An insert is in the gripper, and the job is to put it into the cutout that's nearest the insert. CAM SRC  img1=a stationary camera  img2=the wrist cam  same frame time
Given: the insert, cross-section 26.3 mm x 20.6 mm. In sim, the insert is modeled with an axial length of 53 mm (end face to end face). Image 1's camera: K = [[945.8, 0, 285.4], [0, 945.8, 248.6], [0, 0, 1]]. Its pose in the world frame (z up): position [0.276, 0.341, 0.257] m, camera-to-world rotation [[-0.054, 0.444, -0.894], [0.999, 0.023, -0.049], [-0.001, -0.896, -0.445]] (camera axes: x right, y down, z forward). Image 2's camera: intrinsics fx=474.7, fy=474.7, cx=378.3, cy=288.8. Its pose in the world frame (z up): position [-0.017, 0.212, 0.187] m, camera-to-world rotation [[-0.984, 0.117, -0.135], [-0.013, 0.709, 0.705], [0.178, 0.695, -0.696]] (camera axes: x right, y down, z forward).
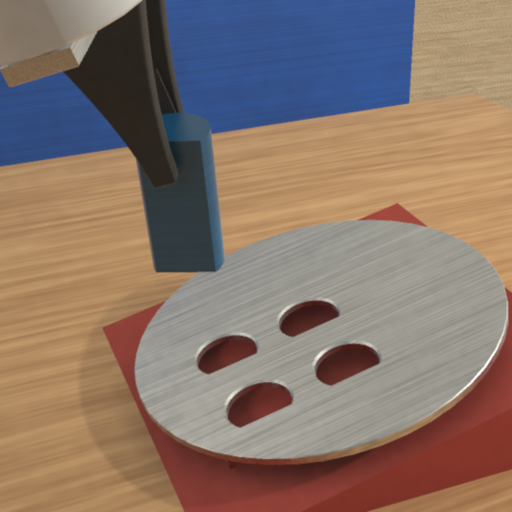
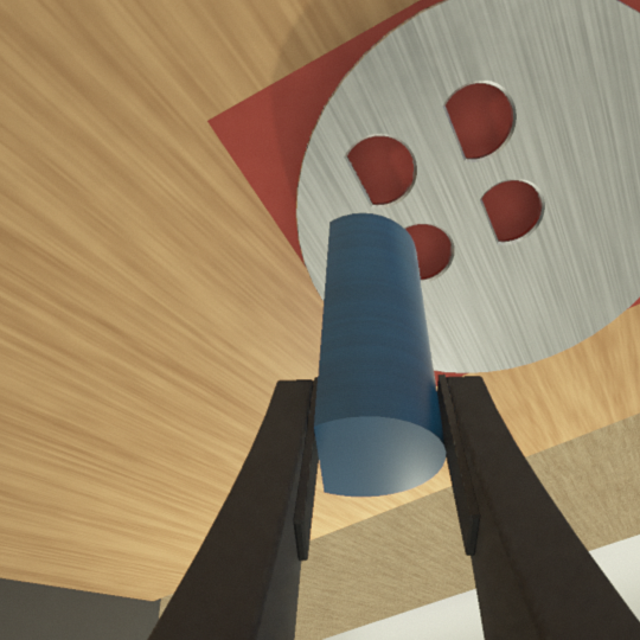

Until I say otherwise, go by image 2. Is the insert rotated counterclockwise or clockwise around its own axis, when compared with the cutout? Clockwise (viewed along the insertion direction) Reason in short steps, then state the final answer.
Across its leading end, its midline runs from [320, 258] to [404, 257]
Matched to the cutout, that would run from [326, 272] to [401, 242]
So it's rolled about 26° clockwise
So: Clockwise

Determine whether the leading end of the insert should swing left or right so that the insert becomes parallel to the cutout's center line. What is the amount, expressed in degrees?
4 degrees left

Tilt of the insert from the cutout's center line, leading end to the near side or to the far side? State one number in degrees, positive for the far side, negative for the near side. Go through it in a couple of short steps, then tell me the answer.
If it were straight, the insert would be seen about 29° from end-on
It's seen about 39° from end-on
Its tail end leans 39 - 29 = 10° to the far side, so its leading end points to the near side
So: -10

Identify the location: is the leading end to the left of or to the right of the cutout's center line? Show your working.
Leading end at [362, 258], cutout at [379, 172]
Gap along the axis ≈ 80.3 mm
Pushed straight in, it lands at [353, 159]
Its miss has a component of 23.5 px left
Scale that way ≈ 2.55 px/mm
Offset = 23.5 / 2.55 = 9.2 mm
So: Left

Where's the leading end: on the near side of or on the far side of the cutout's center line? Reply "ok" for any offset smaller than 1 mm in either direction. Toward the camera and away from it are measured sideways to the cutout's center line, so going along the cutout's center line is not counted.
Near side

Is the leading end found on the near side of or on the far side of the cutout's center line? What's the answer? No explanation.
Near side

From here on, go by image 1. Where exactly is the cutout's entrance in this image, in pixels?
[258, 403]

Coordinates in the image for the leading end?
[188, 260]

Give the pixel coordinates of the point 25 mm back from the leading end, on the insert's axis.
[181, 202]

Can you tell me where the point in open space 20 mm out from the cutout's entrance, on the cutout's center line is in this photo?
[246, 366]

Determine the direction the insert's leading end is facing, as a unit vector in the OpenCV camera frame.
[0.05, 0.82, 0.57]

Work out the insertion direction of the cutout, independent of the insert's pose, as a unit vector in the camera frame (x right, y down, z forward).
[0.22, 0.83, 0.51]

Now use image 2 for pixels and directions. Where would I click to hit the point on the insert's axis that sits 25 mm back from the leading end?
[363, 333]

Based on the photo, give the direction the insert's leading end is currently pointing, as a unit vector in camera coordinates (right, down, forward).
[-0.03, -0.67, 0.74]

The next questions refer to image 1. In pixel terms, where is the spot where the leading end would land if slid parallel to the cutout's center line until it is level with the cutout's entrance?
[243, 421]
